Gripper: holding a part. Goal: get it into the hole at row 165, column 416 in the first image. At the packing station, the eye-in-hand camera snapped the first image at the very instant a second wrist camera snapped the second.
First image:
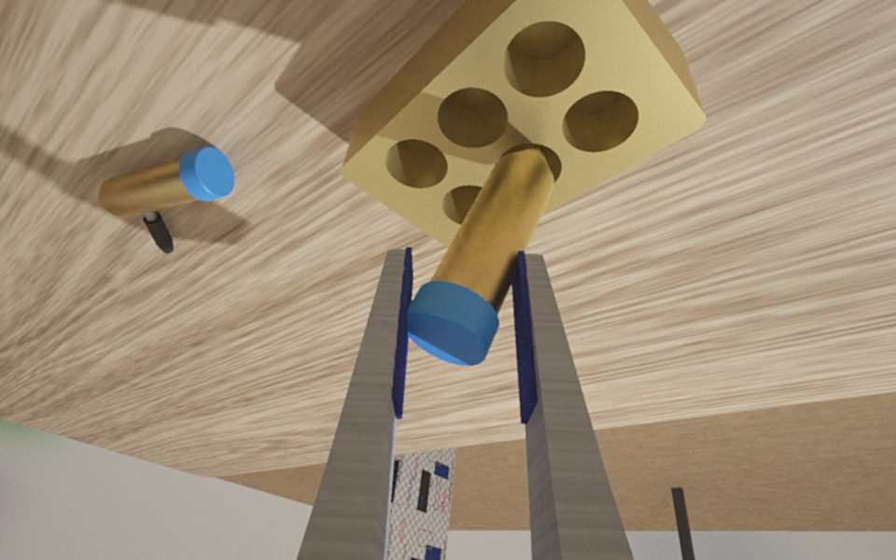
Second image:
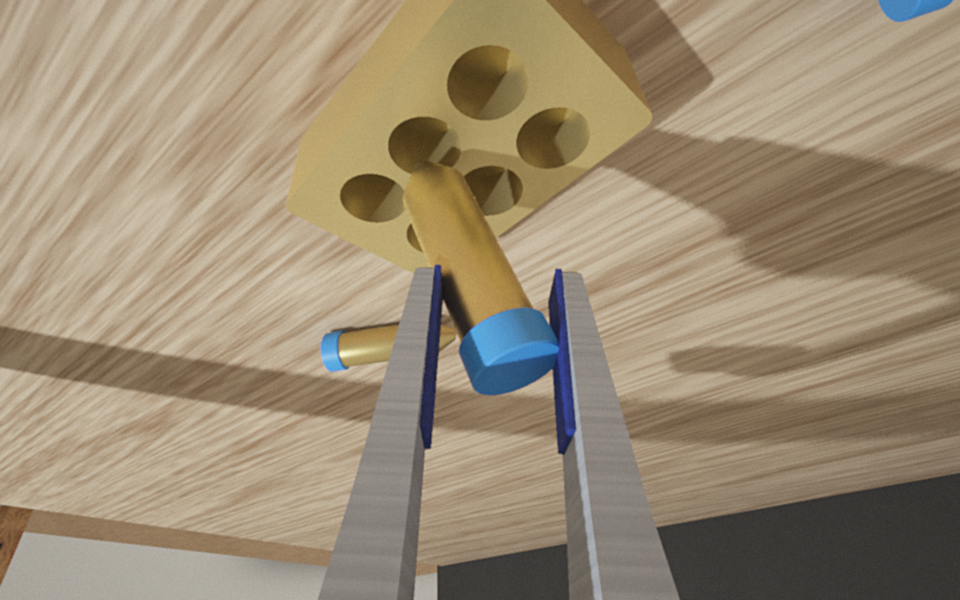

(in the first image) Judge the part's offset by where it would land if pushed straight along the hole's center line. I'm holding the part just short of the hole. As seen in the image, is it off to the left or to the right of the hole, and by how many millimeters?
To the right, 38 mm
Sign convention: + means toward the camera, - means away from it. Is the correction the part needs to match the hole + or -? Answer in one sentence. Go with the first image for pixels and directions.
The correction is -.
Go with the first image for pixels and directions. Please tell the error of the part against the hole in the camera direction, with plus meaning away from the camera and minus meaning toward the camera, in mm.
-9 mm
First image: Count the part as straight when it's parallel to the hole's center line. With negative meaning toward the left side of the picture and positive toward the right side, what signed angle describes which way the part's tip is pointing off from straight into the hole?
+18°
